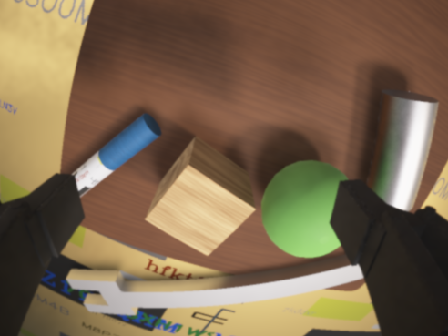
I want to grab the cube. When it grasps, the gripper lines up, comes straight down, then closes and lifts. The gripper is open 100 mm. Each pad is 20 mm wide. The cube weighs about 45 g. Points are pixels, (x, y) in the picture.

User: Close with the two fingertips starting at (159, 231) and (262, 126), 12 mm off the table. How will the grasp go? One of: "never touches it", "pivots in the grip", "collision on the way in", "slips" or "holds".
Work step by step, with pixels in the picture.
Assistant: Way in: clear.
The fingers overlap it by 30 mm from their tips.
Width at the pads: 42 mm
Once gripped, the pads press on it head-on.
Weight: about 45 g
Center of mass: (201, 194), 1 mm horizontally from the middle of where it's gripped
The pads can hold that.
Answer: holds
